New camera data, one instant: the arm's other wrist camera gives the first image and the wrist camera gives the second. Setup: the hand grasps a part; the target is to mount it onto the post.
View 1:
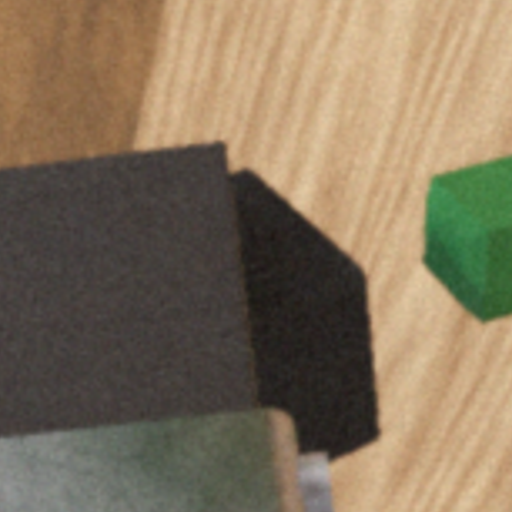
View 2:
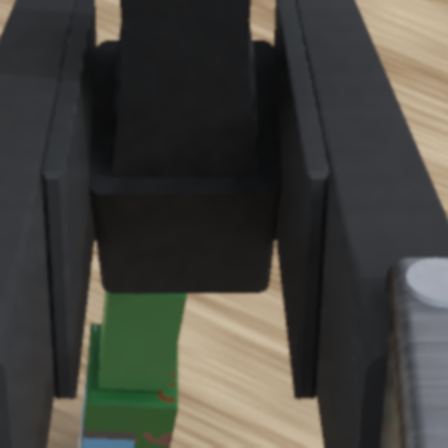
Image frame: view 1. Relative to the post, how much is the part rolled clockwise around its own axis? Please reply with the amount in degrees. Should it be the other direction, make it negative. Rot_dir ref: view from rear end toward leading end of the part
0
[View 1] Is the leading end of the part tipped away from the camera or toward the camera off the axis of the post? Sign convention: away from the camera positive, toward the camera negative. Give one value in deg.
1
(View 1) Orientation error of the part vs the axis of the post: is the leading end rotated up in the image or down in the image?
up
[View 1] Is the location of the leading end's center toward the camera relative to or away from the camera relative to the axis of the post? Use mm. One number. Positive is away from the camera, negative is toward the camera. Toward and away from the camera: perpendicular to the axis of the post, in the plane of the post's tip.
-6.0
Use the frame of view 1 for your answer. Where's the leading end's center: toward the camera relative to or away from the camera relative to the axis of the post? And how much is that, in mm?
6.0 mm toward
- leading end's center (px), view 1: (313, 301)
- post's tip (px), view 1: (442, 253)
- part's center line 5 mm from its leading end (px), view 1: (263, 324)
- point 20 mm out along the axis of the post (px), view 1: (240, 308)
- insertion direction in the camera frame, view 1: [0.94, -0.23, 0.27]
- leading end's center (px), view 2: (185, 220)
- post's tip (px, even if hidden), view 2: (149, 255)
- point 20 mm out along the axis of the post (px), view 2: (163, 159)
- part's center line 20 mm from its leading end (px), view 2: (185, 124)
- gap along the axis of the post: 15.6 mm
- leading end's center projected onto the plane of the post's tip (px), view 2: (172, 292)
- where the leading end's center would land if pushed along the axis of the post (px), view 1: (474, 256)
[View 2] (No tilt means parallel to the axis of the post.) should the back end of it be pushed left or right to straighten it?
right
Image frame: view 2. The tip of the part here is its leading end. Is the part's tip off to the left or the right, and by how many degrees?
The right, 5°
